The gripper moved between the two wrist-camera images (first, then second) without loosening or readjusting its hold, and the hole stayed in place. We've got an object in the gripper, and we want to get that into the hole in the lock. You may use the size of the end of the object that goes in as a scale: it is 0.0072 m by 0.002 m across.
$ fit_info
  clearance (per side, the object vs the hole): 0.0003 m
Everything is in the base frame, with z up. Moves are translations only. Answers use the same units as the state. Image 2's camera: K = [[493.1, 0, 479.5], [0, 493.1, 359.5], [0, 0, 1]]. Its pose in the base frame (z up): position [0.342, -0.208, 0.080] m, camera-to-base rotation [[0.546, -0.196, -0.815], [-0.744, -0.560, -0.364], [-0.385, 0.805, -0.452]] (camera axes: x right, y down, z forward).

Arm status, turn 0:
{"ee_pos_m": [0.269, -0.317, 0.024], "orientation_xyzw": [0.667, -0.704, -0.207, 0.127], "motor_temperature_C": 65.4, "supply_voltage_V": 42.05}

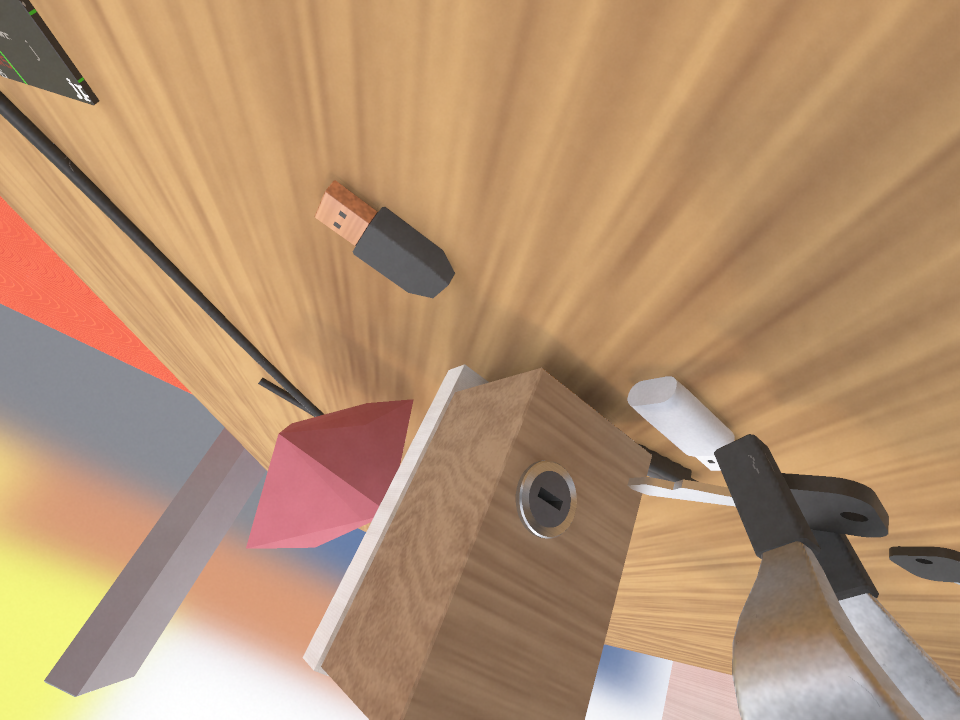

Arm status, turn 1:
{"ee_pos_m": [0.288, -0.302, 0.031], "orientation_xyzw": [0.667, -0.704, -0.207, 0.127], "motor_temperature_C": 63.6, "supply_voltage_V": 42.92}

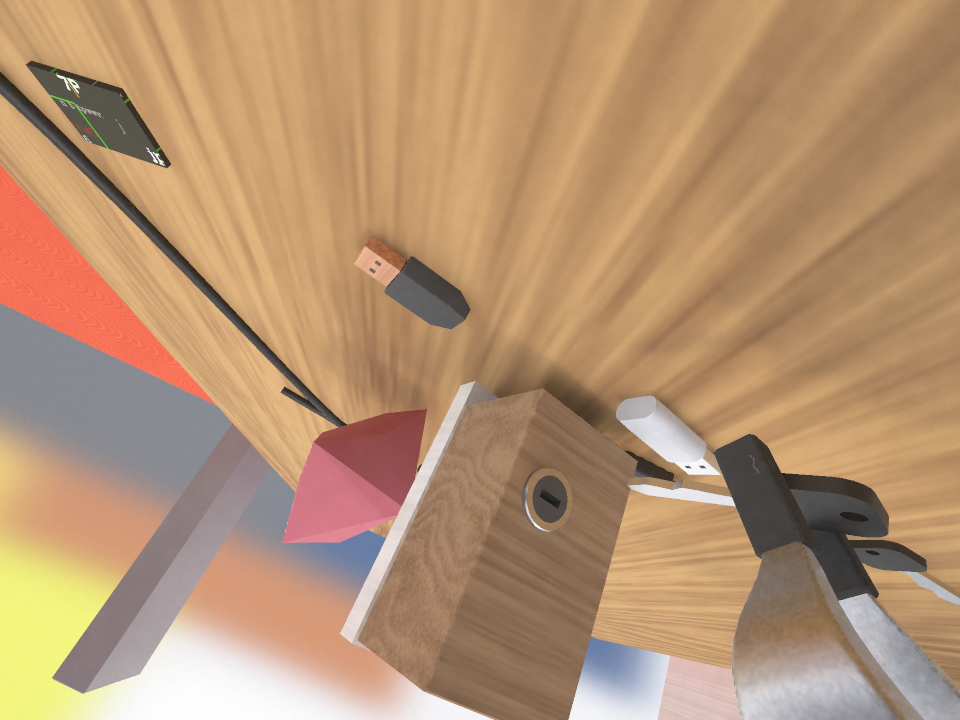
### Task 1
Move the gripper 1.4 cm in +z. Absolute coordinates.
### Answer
[0.288, -0.302, 0.045]
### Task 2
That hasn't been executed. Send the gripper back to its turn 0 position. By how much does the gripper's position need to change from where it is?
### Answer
[-0.019, -0.015, -0.007]
